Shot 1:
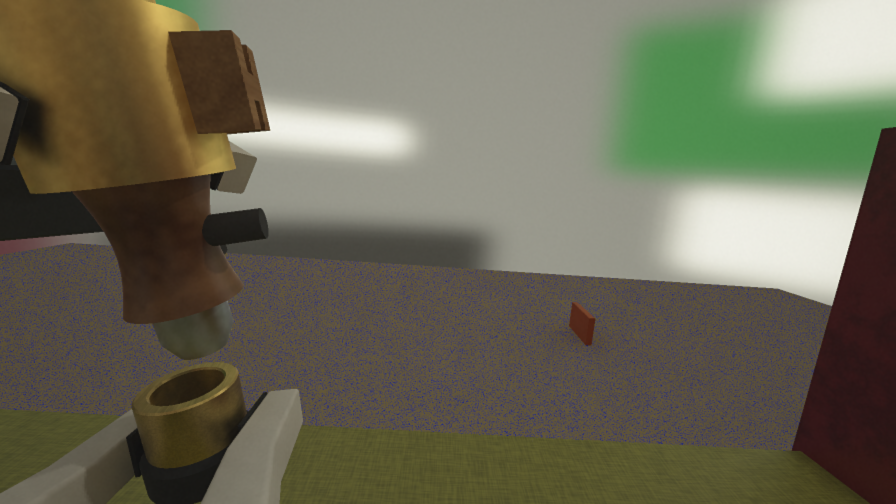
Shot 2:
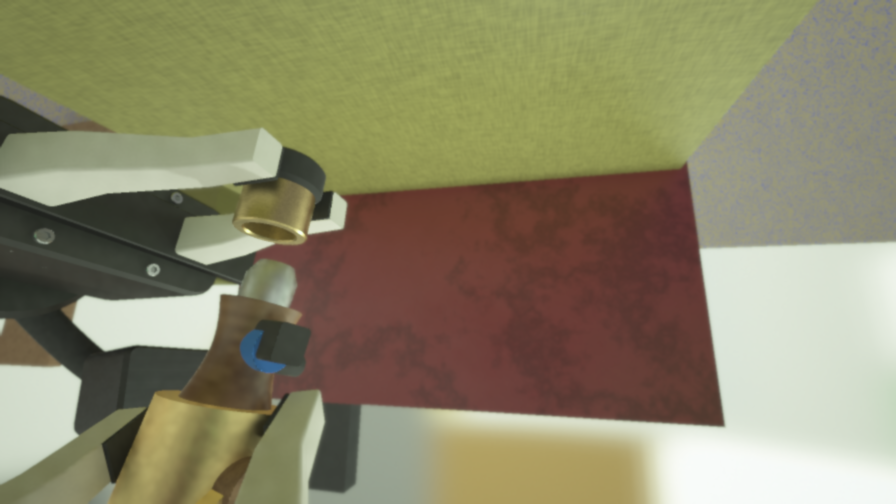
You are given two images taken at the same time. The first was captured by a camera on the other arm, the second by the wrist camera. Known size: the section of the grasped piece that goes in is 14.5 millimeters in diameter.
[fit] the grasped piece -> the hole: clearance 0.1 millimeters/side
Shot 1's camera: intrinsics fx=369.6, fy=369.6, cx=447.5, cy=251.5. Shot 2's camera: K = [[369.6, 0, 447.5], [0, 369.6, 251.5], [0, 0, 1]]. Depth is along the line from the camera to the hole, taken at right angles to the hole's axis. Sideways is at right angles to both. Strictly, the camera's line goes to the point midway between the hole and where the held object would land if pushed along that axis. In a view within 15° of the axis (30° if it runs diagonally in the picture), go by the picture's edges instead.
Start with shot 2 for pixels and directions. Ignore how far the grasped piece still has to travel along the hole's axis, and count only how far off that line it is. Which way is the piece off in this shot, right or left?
It's off to the right.
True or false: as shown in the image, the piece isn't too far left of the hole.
True
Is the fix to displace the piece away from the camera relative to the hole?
No
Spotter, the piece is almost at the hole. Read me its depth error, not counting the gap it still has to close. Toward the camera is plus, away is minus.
-2.4 mm
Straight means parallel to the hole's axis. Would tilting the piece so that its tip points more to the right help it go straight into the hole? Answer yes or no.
no
